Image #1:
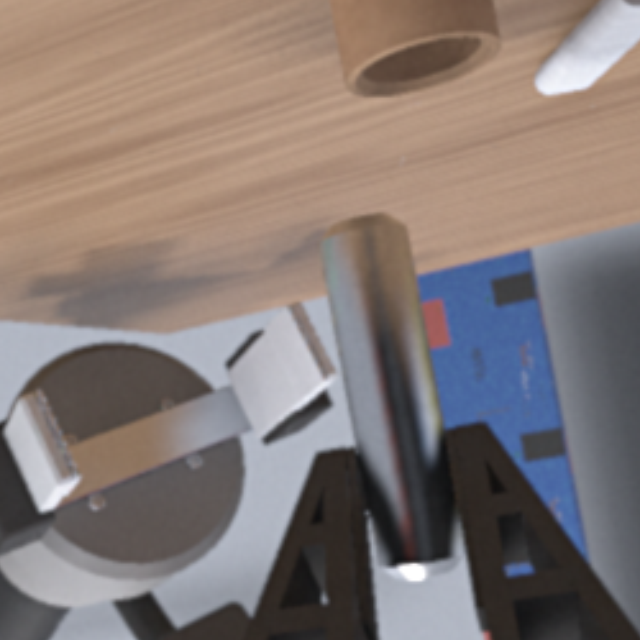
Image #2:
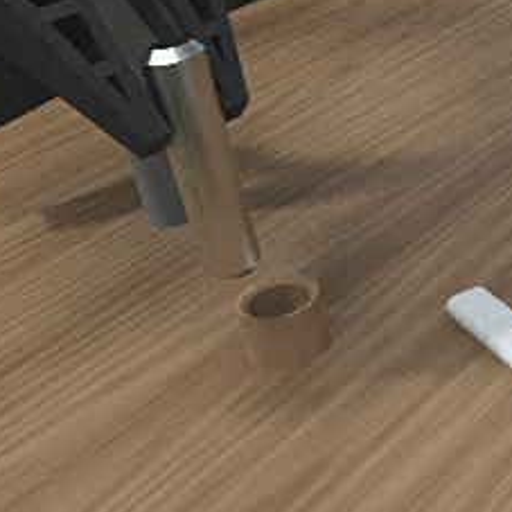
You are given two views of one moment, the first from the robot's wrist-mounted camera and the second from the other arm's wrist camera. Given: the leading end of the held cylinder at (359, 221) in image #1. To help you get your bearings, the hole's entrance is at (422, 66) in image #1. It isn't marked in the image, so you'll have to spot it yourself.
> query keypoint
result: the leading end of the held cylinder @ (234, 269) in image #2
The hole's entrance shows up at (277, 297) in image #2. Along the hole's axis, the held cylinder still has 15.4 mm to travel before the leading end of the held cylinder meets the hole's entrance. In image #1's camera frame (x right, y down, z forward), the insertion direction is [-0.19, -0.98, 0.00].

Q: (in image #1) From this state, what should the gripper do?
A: Shift the held cylinder 11.4 mm right and 7.4 mm to the near side. Then push it straight in.
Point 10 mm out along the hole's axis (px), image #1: (437, 146)
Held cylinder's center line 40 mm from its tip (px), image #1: (415, 516)
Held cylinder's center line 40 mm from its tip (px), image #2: (180, 83)
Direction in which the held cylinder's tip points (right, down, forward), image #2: [0.18, 0.86, 0.48]
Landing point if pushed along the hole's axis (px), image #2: (253, 332)
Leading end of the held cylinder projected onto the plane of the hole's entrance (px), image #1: (337, 107)
